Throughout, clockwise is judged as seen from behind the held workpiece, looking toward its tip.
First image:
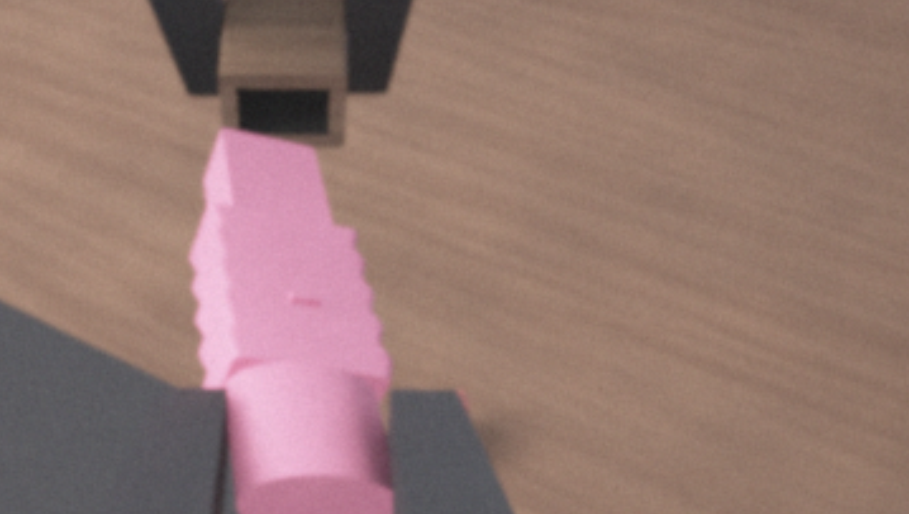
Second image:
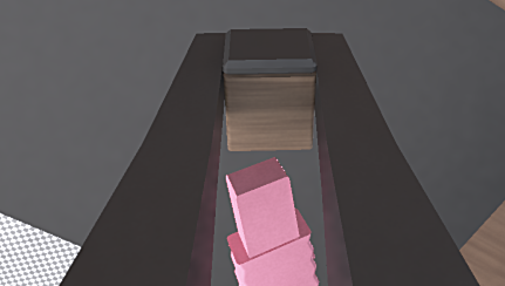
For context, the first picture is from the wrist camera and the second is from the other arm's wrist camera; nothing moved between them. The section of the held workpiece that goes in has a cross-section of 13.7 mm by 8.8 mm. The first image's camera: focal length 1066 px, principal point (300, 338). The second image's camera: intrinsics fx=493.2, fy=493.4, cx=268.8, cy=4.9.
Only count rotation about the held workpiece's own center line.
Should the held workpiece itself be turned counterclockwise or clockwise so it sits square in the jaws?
counterclockwise

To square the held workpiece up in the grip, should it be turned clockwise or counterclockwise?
counterclockwise

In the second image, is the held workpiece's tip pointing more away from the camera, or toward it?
toward
